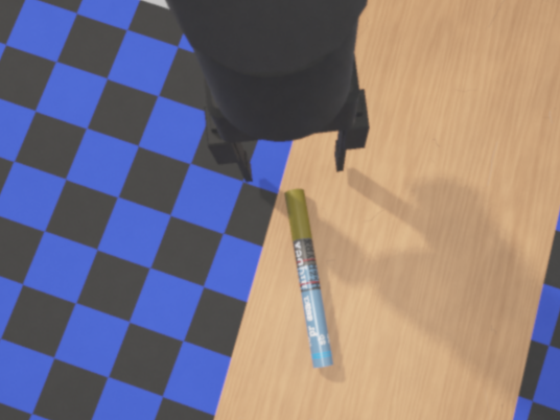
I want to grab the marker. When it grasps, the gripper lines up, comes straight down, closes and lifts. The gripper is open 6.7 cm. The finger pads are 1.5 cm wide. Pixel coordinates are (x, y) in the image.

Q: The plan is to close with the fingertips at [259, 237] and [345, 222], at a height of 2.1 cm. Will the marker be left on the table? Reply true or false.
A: true
